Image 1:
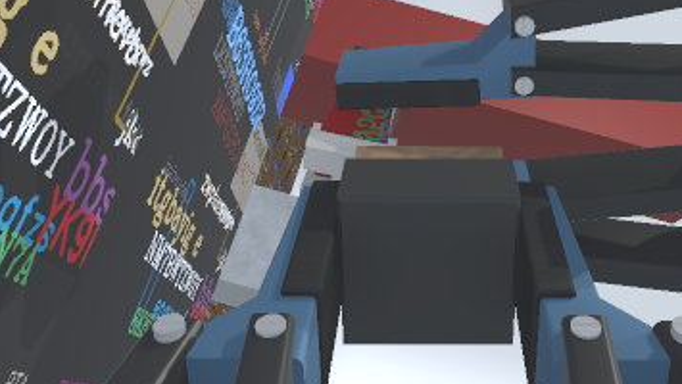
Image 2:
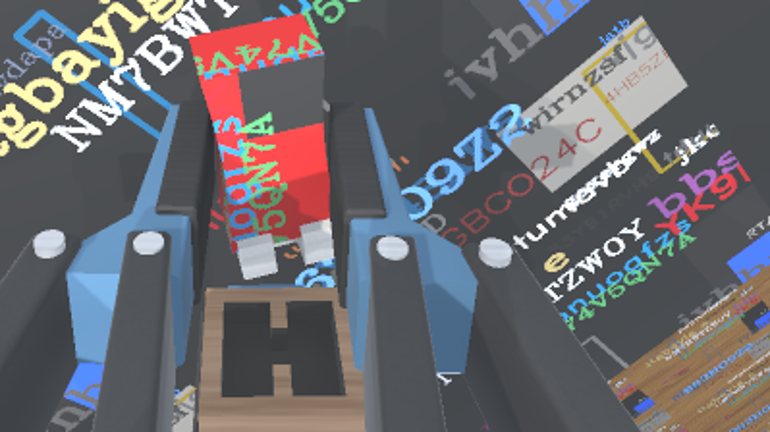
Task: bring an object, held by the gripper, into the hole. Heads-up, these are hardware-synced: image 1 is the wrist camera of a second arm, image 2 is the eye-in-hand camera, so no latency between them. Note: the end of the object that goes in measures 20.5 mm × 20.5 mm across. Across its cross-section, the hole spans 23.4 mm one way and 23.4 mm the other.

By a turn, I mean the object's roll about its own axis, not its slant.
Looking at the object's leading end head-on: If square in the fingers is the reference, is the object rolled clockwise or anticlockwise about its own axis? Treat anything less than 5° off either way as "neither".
clockwise

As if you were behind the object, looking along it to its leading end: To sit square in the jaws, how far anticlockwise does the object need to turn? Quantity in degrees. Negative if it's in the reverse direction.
-13.1
